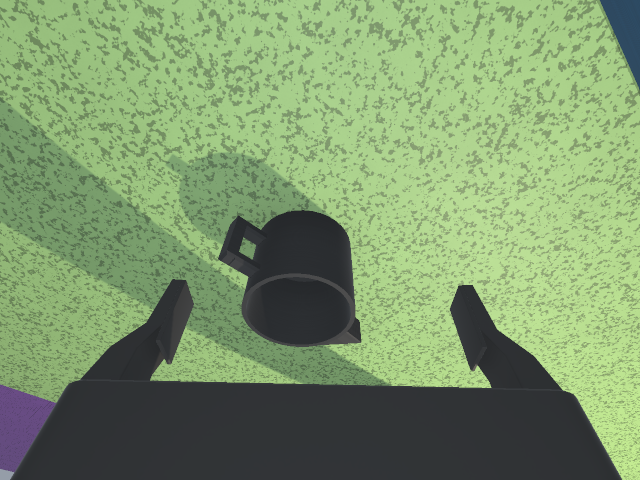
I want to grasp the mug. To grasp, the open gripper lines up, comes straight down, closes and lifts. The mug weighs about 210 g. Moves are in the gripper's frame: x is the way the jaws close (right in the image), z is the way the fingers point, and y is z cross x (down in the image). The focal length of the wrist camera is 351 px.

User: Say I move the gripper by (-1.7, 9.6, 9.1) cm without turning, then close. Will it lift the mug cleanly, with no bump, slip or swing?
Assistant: Yes.
